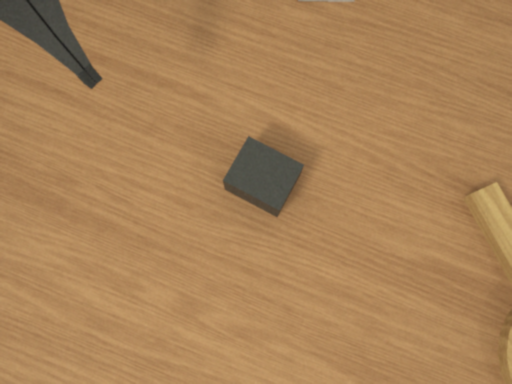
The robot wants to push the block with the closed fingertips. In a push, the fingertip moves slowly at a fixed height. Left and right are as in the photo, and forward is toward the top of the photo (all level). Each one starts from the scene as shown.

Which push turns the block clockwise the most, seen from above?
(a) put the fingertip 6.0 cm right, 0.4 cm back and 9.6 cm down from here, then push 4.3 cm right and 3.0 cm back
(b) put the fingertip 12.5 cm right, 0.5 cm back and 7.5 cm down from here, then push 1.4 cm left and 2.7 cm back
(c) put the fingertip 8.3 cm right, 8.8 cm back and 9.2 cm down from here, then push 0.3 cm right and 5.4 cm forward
(c)

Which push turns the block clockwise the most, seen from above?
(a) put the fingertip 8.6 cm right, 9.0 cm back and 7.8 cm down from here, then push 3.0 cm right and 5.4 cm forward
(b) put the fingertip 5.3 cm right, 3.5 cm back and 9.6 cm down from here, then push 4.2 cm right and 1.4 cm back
(a)
